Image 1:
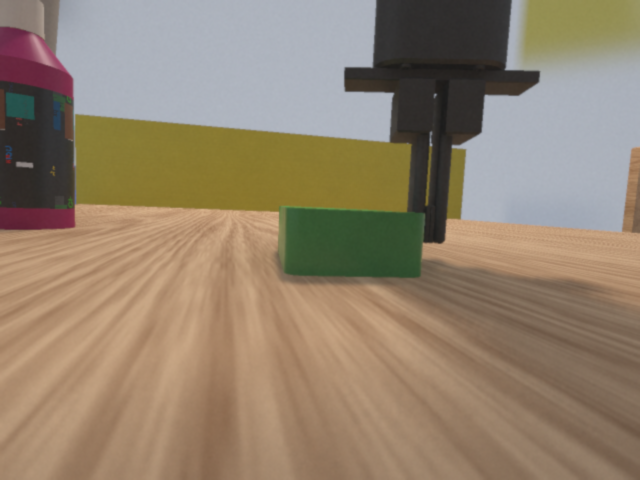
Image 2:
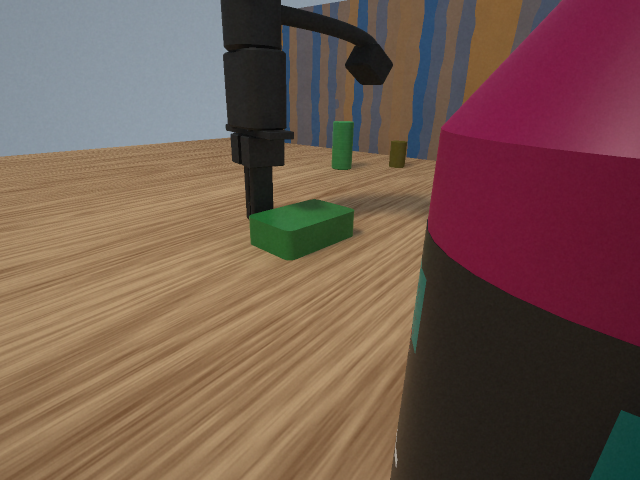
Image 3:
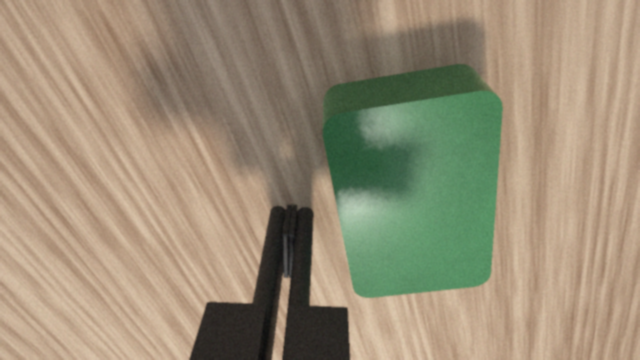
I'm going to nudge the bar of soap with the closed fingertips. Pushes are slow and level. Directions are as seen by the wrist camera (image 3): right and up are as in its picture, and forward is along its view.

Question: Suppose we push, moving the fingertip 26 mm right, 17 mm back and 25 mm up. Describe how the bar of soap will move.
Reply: It slides, and turns clockwise by about 20° (seen from above).
